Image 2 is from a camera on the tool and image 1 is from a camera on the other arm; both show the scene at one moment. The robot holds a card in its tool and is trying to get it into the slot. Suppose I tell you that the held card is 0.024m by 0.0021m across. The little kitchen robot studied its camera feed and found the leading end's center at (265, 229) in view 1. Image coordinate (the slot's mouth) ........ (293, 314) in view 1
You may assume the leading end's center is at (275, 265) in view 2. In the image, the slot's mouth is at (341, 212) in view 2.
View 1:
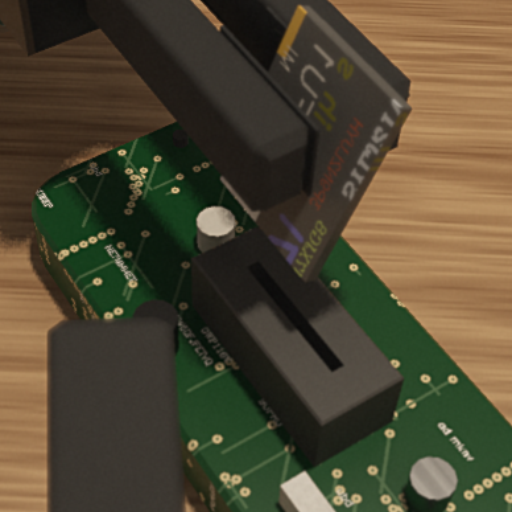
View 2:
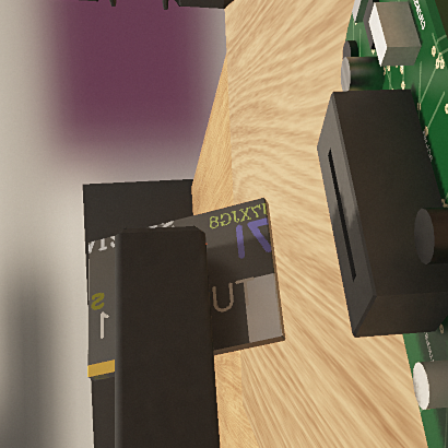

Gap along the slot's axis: 12 mm
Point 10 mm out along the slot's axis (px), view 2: (281, 215)
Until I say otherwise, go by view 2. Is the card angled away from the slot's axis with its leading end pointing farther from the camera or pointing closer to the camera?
Closer
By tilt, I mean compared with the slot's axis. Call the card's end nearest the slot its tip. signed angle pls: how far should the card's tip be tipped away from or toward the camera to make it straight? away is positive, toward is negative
+21.3°
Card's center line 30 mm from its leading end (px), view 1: (347, 66)
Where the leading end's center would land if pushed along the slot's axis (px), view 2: (351, 260)
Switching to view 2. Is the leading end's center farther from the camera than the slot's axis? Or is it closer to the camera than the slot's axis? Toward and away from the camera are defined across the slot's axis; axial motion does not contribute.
Closer
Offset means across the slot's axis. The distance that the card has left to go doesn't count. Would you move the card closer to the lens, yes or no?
No
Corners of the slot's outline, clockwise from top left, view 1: (246, 267), (258, 260), (344, 365), (331, 372)
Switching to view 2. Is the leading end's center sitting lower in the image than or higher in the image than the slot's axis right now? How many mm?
Lower, 8 mm
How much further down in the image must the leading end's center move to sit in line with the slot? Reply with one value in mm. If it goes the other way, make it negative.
-8
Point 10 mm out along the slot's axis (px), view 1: (297, 276)
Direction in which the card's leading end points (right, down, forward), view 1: [-0.36, 0.70, 0.62]
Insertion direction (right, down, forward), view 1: [-0.02, 0.59, 0.81]
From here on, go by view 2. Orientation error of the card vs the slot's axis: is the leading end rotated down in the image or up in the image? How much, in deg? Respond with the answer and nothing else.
Up, 10.1 degrees
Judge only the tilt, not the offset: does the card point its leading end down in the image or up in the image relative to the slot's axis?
Up
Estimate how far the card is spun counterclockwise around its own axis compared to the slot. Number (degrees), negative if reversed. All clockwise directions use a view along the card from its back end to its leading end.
0.0
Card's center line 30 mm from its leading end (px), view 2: (101, 306)
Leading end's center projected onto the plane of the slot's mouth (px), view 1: (262, 276)
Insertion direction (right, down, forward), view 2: [0.99, -0.05, 0.13]
